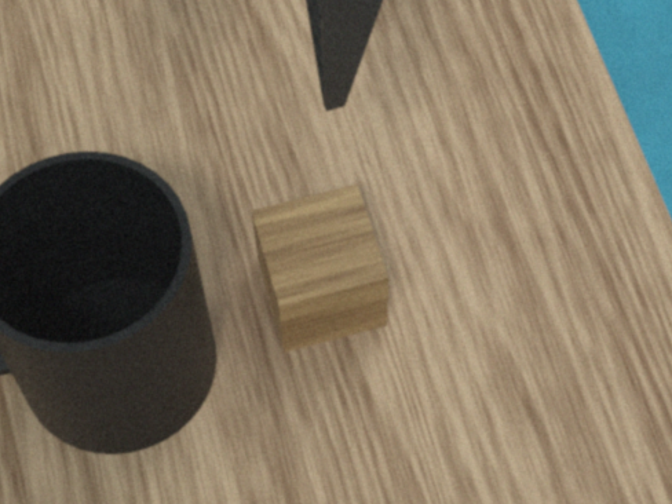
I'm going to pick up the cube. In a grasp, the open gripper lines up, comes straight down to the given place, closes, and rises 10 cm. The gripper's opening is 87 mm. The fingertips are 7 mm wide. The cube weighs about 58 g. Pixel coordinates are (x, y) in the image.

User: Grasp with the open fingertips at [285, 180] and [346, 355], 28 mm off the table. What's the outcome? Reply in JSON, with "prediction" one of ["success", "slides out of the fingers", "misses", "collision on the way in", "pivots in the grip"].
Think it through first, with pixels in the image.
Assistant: Way in: clear.
The fingers overlap it by 18 mm from their tips.
Width at the pads: 45 mm
Once gripped, the pads press on it head-on.
Weight: about 58 g
Center of mass: [320, 269], 2 mm horizontally from the middle of where it's gripped
The pads can hold that.
Answer: {"prediction": "success"}
